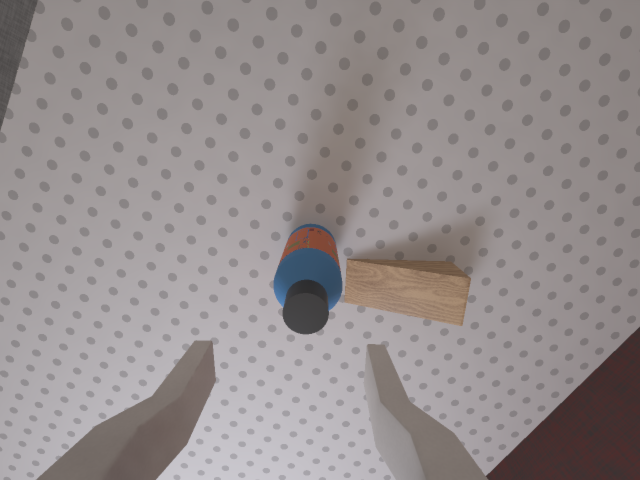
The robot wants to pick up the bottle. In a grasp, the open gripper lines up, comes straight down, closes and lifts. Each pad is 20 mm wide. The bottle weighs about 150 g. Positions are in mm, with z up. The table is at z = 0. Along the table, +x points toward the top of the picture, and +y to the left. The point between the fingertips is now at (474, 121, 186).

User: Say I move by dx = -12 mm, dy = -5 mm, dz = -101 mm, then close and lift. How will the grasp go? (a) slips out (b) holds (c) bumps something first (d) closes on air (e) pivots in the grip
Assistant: b
